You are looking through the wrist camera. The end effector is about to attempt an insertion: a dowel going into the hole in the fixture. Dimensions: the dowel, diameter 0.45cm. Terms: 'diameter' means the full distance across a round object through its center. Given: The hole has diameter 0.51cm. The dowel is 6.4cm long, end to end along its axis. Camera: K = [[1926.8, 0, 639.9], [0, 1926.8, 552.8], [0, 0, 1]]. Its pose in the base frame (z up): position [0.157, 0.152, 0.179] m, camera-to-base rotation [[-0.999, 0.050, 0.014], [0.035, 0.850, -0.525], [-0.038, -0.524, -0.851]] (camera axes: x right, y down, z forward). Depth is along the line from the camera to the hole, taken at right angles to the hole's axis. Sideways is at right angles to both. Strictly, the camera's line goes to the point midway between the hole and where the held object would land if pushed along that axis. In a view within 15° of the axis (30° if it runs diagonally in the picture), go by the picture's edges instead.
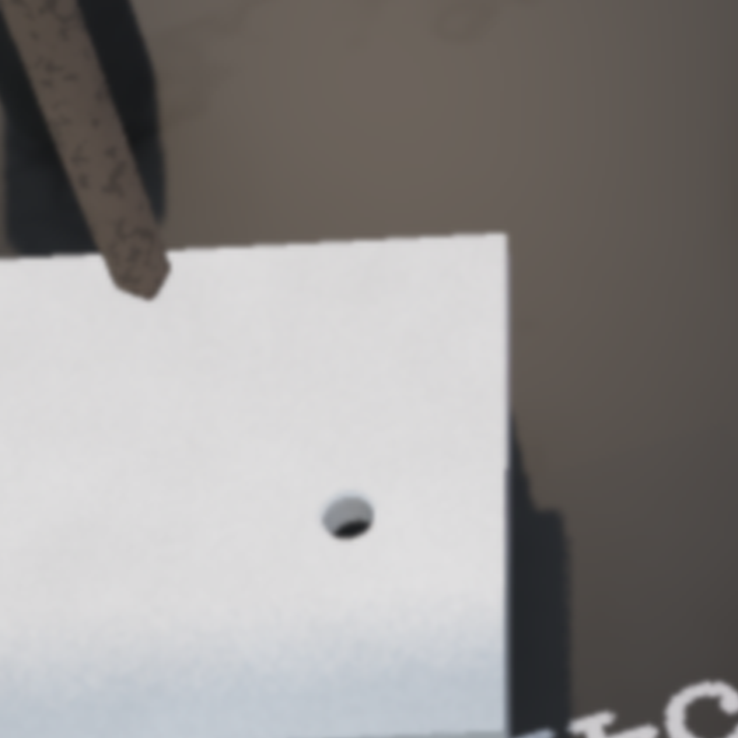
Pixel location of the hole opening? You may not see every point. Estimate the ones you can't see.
(347, 515)

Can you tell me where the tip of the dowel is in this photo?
(150, 296)

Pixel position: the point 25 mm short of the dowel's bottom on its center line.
(50, 35)

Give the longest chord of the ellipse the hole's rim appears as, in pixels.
53 px

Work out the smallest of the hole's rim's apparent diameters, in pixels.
43 px

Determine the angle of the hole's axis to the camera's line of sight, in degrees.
34°

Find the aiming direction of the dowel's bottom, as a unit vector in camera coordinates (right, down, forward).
[0.04, 0.56, 0.83]

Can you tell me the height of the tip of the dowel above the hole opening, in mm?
43.2 mm

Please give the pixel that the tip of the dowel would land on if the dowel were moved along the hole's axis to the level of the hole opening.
(267, 589)

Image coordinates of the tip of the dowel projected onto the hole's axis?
(253, 212)

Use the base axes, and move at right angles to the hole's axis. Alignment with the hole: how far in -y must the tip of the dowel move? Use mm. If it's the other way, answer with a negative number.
7.8

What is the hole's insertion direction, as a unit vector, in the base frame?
[0.00, 0.00, -1.00]

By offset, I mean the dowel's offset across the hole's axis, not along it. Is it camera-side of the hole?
Yes.

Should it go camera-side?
No.

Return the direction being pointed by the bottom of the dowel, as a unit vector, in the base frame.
[0.00, 0.04, -1.00]

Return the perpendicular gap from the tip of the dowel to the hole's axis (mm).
10.6 mm
